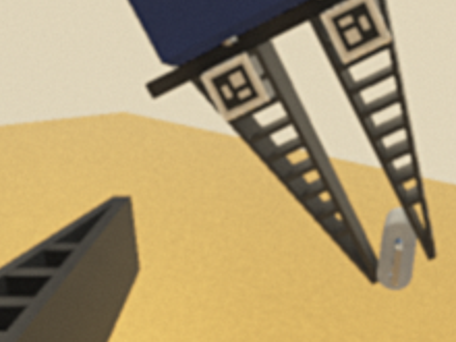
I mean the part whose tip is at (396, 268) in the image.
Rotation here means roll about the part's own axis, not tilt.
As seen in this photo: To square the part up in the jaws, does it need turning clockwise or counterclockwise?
counterclockwise
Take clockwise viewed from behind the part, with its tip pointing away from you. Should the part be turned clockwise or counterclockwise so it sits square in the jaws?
clockwise
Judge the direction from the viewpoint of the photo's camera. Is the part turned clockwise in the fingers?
yes
